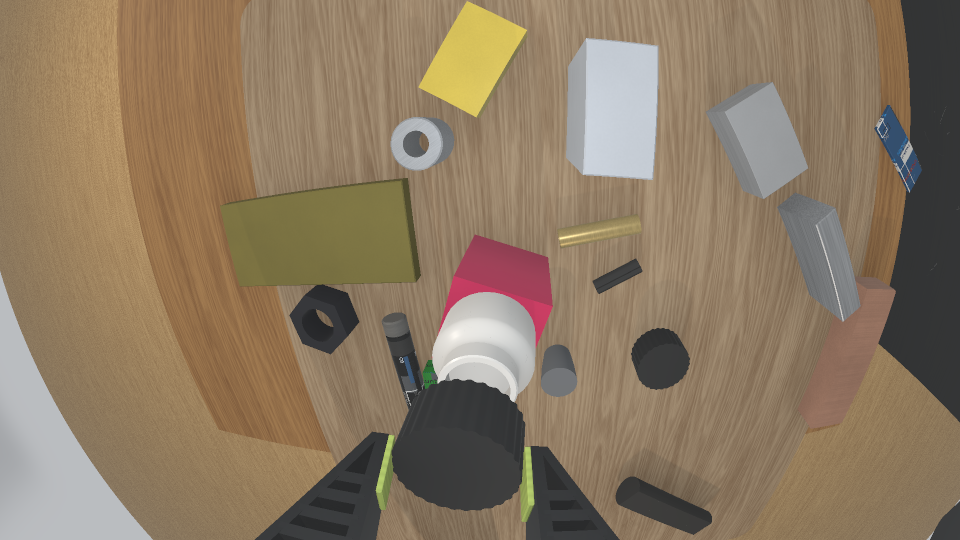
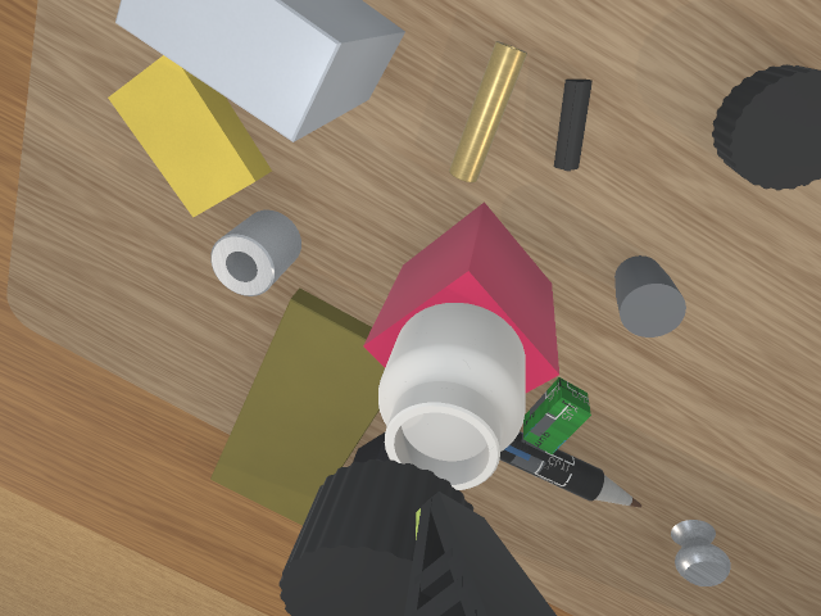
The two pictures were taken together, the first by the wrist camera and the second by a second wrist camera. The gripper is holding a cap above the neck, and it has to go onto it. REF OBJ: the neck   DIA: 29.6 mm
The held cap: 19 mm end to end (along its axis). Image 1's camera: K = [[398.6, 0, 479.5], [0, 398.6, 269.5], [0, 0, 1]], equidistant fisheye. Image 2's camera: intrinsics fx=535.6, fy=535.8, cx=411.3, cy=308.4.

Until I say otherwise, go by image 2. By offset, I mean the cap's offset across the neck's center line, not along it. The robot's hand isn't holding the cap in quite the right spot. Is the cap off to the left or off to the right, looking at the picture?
It's off to the left.
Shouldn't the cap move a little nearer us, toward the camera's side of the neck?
No
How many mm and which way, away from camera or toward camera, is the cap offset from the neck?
3.1 mm toward the camera.
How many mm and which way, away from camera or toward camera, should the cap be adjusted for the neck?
3.1 mm away from the camera.
